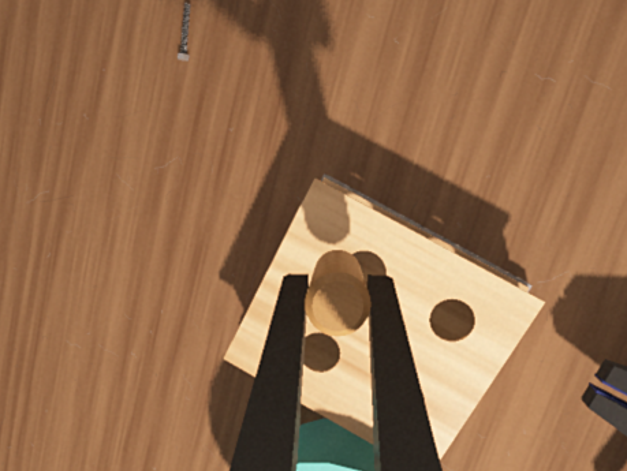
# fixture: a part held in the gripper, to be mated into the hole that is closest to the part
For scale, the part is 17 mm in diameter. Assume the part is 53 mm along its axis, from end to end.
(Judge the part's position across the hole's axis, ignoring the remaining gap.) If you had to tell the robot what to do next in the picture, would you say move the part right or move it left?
I'd say move it right.

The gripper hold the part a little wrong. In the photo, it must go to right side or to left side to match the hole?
Right side

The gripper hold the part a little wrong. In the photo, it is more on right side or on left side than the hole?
Left side

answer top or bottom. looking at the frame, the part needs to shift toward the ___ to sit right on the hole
bottom

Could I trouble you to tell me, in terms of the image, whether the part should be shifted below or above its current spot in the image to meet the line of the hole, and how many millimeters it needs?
Below, 3 mm

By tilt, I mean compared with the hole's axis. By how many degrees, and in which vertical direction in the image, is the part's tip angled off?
2° down

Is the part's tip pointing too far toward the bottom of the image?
Yes

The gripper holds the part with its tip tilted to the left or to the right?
The tip is tilted to the left.

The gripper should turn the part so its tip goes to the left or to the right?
So the tip goes to the right.
